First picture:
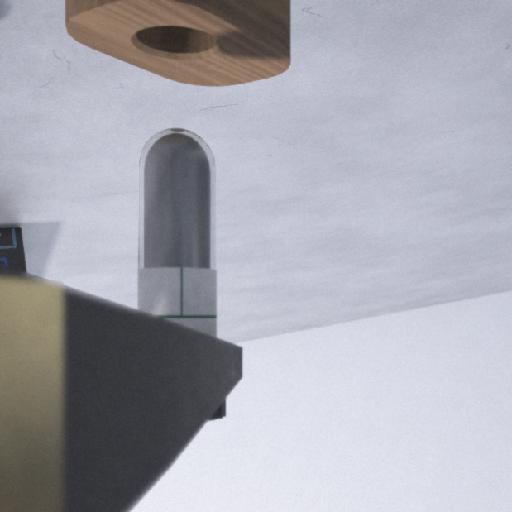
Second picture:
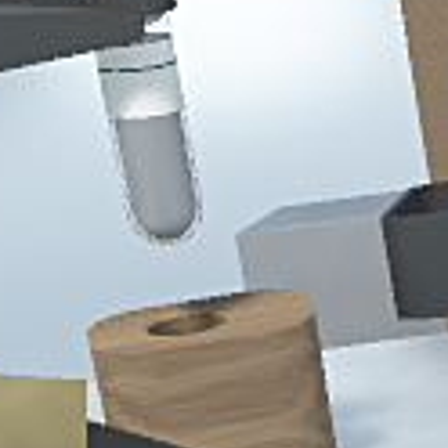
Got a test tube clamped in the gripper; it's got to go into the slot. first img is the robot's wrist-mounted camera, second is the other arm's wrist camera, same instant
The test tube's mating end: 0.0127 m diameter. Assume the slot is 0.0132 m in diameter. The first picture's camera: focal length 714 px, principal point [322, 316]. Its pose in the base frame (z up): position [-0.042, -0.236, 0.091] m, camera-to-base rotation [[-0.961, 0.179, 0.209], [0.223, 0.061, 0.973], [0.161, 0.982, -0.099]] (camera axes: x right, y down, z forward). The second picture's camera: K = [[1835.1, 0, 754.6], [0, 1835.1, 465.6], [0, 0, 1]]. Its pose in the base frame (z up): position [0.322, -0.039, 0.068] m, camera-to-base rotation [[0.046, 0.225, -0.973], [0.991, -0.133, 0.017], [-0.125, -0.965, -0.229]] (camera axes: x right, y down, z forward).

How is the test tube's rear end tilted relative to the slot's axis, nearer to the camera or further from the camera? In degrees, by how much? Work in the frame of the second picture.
0°
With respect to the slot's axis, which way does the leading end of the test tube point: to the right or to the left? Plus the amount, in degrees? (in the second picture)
0°
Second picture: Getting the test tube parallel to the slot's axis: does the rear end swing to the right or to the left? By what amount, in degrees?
0°
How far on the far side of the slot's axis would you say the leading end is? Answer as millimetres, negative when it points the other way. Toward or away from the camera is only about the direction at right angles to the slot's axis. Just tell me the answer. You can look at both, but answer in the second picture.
0.1
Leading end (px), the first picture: [177, 129]
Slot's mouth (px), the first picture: [177, 43]
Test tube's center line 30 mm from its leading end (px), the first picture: [177, 310]
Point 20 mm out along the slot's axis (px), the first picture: [177, 164]
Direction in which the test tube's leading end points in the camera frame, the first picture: [0.00, -1.00, 0.00]
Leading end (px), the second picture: [171, 243]
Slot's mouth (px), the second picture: [186, 321]
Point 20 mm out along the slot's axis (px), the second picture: [165, 211]
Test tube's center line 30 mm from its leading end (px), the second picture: [138, 69]
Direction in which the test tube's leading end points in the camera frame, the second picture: [0.05, 0.92, 0.40]
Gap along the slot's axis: 14.3 mm
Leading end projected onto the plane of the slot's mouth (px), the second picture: [185, 321]
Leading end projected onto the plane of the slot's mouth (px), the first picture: [177, 43]
